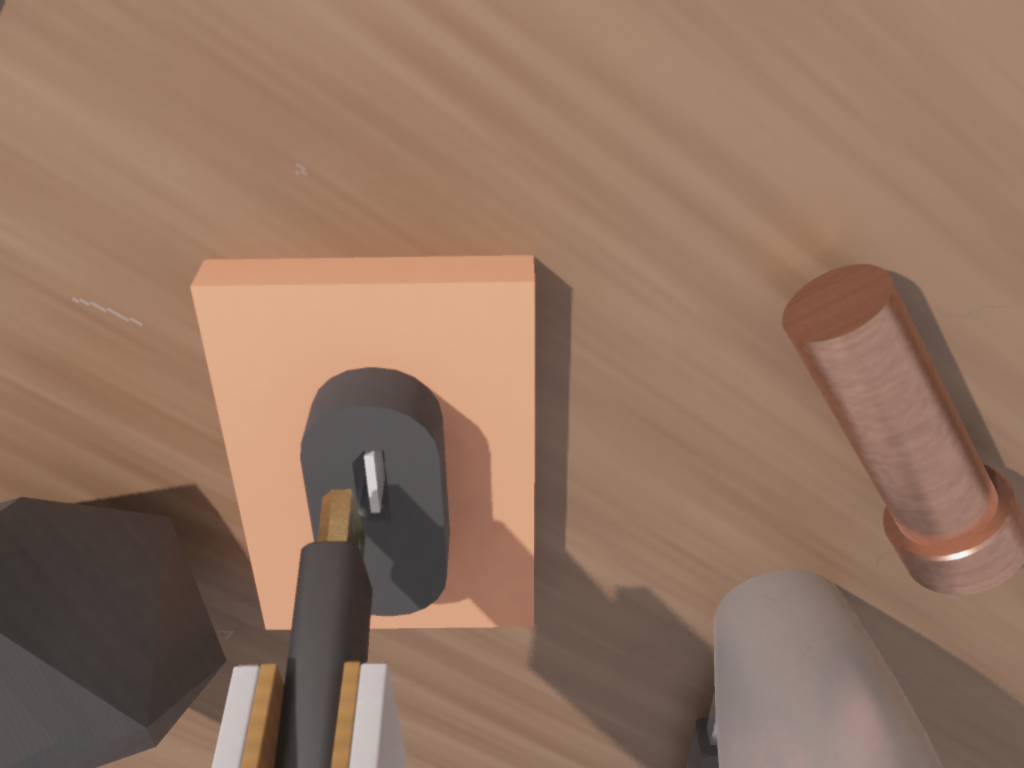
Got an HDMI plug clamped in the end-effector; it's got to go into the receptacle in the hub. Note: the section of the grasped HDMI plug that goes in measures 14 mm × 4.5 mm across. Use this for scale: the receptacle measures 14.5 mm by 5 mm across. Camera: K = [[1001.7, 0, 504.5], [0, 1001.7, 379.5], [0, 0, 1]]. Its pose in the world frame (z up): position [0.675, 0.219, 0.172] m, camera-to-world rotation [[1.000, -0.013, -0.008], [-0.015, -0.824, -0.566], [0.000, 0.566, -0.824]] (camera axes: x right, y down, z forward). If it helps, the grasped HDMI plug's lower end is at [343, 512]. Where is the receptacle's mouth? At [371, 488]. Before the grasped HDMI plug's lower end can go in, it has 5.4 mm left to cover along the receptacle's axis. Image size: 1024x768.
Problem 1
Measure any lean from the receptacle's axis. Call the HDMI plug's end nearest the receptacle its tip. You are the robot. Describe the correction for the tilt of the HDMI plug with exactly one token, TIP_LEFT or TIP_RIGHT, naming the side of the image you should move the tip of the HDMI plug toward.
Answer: TIP_RIGHT
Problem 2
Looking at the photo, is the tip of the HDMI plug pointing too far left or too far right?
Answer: It's pointing too far left.
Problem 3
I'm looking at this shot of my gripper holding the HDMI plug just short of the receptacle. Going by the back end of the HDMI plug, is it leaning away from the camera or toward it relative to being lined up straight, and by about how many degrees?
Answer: Away from the camera, 18°
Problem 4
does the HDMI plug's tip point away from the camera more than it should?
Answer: no
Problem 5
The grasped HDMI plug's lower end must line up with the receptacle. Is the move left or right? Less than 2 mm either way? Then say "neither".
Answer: right
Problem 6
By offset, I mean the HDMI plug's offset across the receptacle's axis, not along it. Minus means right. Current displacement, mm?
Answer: 3 mm
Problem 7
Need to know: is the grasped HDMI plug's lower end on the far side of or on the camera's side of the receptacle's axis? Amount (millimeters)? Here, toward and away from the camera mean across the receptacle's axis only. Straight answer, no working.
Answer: 1 mm to the far side
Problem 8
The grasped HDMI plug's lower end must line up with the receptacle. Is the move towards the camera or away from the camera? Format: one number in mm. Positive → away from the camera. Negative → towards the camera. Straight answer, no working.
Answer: -1
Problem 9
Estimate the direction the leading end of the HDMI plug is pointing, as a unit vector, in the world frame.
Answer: [-0.01, 0.31, -0.95]
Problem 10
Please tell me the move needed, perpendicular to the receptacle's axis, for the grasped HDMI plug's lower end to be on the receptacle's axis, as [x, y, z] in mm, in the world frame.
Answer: [3.5, 0.1, 0.0]
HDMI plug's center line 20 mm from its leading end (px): [331, 642]
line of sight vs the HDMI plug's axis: 61°
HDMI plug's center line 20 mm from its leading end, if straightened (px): [323, 615]
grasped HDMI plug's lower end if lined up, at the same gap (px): [367, 512]
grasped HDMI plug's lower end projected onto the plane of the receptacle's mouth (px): [348, 488]
